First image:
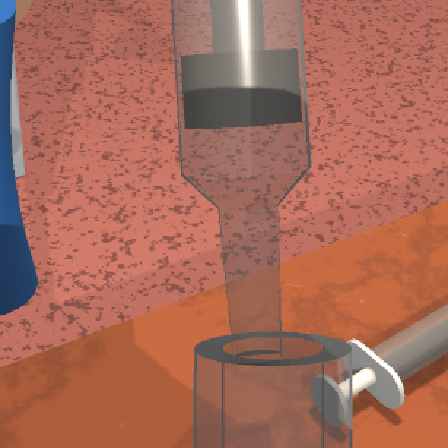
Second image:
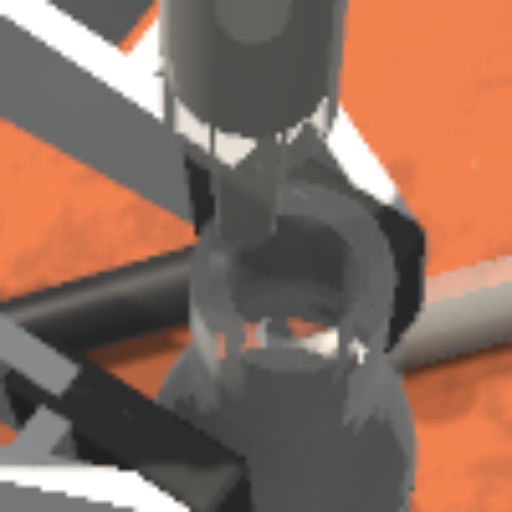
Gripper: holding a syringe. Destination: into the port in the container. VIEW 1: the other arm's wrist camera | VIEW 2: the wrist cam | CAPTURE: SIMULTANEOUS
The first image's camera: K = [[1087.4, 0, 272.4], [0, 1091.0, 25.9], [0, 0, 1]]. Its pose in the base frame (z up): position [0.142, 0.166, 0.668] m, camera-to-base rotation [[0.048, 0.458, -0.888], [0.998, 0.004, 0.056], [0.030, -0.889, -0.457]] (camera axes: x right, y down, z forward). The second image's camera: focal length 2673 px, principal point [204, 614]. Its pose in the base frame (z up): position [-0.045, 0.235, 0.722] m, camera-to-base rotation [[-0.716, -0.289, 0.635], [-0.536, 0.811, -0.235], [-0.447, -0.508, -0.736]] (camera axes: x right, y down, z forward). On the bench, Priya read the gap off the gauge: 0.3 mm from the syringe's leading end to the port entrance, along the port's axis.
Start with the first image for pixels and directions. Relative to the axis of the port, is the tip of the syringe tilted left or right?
Right
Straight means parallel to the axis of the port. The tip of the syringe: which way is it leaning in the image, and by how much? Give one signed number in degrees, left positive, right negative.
-4°
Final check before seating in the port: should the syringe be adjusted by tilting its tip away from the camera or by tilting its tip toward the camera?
It should be adjusted by tilting its tip 2° toward the camera.
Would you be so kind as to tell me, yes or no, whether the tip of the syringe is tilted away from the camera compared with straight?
Yes
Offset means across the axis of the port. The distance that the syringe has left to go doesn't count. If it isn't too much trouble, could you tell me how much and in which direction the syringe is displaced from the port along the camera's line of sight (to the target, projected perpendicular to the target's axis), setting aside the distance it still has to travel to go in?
4.7 mm toward the camera
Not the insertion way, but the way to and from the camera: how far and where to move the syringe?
4.7 mm farther from the camera
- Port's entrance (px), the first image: [272, 347]
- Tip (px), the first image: [257, 356]
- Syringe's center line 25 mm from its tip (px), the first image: [239, 54]
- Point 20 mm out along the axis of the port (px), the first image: [272, 117]
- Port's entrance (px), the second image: [292, 275]
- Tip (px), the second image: [246, 221]
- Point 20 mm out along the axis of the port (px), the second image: [301, 140]
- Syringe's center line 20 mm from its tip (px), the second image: [251, 59]
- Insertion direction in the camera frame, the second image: [0.00, 0.28, 0.96]
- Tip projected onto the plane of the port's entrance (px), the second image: [246, 223]
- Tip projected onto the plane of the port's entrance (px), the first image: [257, 359]
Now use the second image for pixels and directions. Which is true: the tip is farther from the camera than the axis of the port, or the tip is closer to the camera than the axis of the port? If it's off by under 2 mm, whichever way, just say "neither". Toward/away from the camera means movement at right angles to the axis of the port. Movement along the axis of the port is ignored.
Farther
